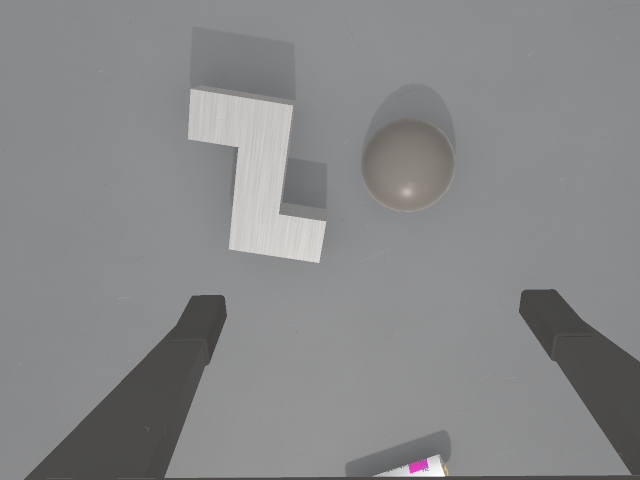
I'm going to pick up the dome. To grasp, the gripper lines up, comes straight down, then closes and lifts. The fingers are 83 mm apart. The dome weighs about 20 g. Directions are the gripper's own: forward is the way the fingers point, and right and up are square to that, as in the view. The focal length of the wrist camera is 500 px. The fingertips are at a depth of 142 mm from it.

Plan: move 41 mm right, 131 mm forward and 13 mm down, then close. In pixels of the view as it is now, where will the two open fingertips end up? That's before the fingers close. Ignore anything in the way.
(352, 205) and (508, 201)

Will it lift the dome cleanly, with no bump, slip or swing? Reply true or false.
false
